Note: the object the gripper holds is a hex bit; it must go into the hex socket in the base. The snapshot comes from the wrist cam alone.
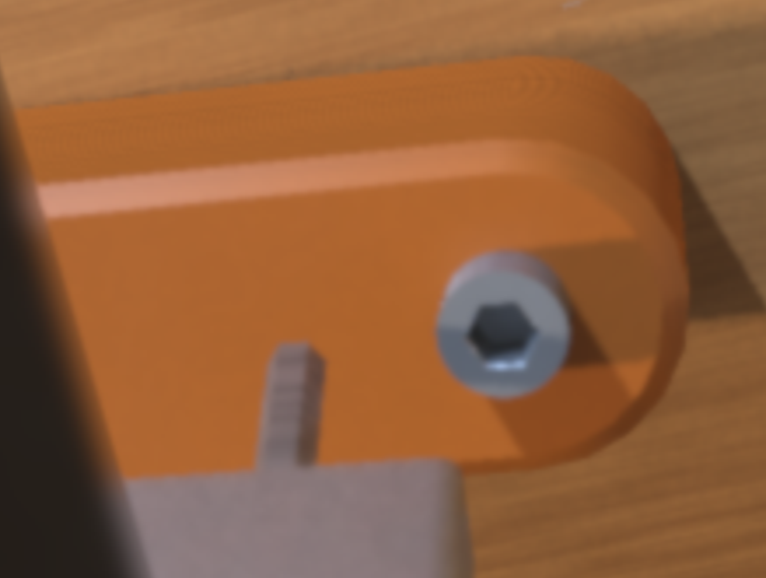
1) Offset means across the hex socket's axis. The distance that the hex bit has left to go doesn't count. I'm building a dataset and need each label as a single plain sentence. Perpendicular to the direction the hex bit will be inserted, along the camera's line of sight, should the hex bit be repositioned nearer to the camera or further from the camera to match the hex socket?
It should be repositioned nearer to the camera.
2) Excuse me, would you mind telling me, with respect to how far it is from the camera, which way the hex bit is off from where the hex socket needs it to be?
Too far from the camera
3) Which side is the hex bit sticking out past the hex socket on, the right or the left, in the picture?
left
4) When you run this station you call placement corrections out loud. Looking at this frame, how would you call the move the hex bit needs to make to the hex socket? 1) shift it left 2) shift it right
2
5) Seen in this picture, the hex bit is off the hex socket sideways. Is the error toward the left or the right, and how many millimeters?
Toward the left, 10 mm
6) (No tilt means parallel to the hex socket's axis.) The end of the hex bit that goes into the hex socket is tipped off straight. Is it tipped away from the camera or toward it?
toward
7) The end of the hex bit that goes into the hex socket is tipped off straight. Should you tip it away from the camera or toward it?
away
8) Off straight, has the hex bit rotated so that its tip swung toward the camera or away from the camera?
Toward the camera
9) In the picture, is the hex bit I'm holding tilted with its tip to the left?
Yes
